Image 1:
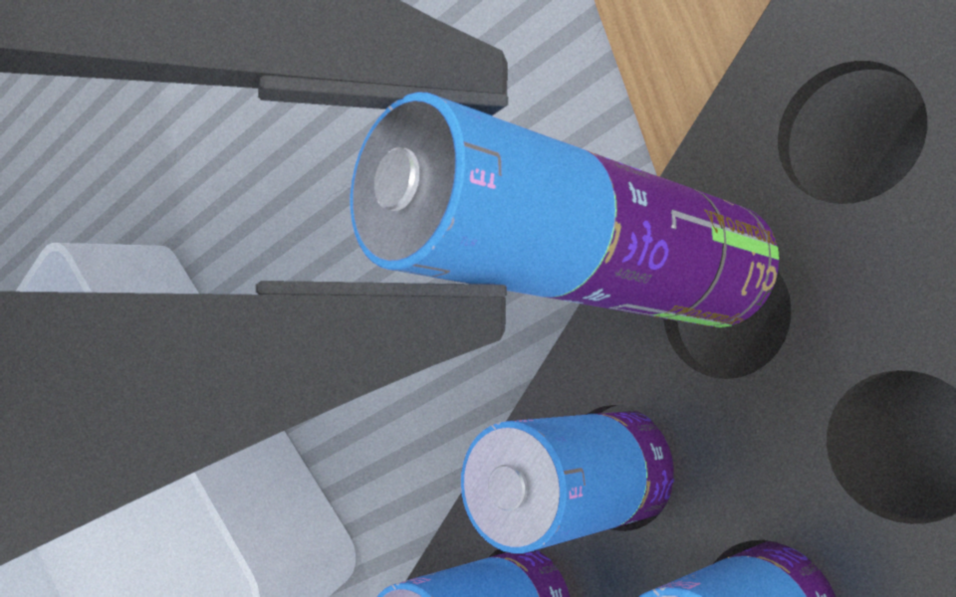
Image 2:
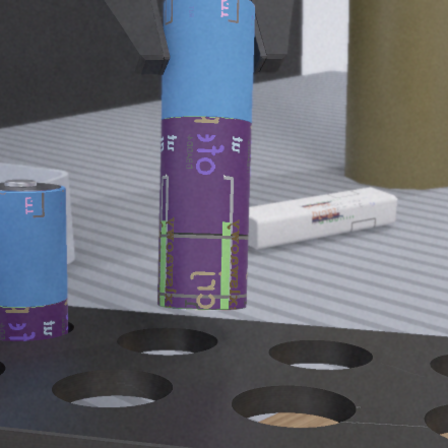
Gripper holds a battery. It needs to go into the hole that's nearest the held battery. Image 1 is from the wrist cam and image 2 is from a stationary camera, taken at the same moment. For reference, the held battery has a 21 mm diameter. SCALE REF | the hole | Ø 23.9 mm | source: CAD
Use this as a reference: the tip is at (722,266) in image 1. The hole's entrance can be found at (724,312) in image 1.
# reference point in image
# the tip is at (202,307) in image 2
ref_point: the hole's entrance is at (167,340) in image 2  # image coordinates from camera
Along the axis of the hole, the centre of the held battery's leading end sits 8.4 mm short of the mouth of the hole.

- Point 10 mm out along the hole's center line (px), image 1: (700,309)
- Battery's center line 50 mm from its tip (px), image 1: (519,212)
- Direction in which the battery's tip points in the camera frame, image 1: [0.72, 0.12, 0.68]
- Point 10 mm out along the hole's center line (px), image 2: (168,299)
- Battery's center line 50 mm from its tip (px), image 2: (207,91)
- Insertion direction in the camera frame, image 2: [-0.03, 0.97, 0.23]
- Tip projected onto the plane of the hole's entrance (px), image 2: (201,341)
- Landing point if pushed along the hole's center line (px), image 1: (741,270)
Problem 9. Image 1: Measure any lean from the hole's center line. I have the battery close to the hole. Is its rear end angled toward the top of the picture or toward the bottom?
Top
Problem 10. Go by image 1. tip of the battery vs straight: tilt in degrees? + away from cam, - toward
-8.8°
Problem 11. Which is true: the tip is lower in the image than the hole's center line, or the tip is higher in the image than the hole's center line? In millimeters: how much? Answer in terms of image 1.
Higher, 7.8 mm
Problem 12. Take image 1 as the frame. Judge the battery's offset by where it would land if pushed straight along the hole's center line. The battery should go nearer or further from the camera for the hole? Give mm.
Further, 1.7 mm.
